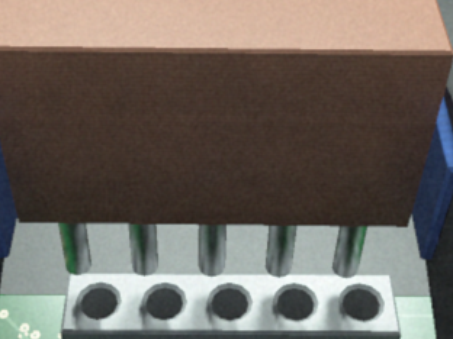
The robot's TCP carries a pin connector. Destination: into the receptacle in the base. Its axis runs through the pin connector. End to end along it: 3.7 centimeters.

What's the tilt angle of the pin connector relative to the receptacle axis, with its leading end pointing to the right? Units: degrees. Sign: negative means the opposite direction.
-1
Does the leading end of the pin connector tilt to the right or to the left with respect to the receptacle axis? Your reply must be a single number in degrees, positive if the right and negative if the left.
-1
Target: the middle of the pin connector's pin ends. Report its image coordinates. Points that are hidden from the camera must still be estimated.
(211, 266)
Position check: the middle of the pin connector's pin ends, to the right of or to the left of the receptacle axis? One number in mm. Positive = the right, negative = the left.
-2
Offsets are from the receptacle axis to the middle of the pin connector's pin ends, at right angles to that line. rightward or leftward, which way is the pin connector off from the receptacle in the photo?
leftward
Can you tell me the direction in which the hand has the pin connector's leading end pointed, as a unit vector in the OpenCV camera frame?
[0.00, 0.72, 0.69]
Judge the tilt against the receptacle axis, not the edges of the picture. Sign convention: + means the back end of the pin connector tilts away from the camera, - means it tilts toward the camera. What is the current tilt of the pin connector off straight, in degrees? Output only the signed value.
+2
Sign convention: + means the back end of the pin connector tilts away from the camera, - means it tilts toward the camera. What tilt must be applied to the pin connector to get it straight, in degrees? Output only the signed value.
-2
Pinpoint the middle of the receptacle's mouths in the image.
(229, 301)
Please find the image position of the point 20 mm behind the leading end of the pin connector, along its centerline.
(214, 150)
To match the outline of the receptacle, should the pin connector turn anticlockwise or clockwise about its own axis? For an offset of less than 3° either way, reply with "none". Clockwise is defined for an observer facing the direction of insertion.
none
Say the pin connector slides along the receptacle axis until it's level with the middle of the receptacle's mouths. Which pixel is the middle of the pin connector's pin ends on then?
(211, 286)
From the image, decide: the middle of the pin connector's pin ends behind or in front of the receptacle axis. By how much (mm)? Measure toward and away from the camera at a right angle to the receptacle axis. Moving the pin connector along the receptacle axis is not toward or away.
2 mm behind
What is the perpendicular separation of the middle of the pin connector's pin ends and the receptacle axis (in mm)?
3
